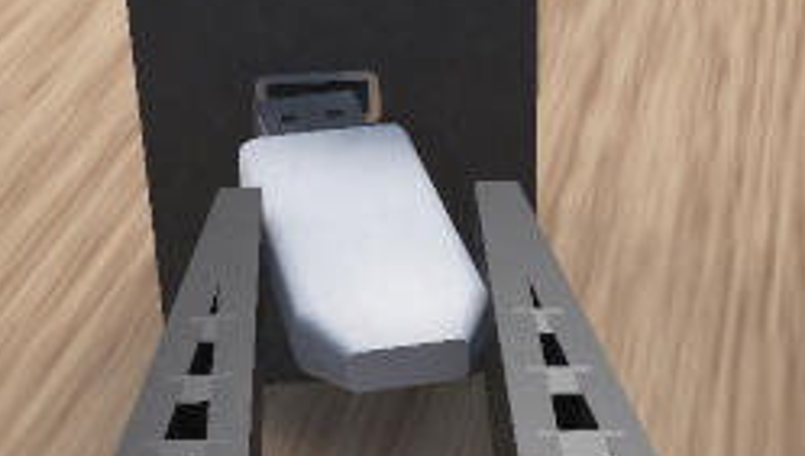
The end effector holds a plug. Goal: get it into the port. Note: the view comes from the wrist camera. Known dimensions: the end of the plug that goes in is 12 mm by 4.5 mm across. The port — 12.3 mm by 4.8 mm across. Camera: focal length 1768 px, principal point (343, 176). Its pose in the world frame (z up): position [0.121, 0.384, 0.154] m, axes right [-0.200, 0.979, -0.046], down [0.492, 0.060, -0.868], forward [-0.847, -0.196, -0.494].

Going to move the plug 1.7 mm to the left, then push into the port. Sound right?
Not yet. That move goes the wrong way. Tilt the plug's tail end 10.8° to the left, pivoting on its tip. Shift the plug 1.7 mm to the right. Then push it straight in.
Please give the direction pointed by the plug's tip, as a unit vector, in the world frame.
[-0.92, -0.39, -0.01]
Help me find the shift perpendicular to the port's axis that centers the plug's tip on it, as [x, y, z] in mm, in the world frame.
[-0.4, 1.7, 0.0]
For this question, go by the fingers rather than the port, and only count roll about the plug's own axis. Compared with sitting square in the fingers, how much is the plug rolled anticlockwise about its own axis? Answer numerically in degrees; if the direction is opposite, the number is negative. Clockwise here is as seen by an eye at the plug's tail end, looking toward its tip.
+0.1
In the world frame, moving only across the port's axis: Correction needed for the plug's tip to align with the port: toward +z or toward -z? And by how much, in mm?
0.0 mm
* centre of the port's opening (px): (317, 99)
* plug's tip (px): (303, 111)
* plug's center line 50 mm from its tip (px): (400, 346)
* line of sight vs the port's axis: 27.1°
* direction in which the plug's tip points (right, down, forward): [-0.20, -0.47, 0.86]
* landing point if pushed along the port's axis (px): (303, 100)
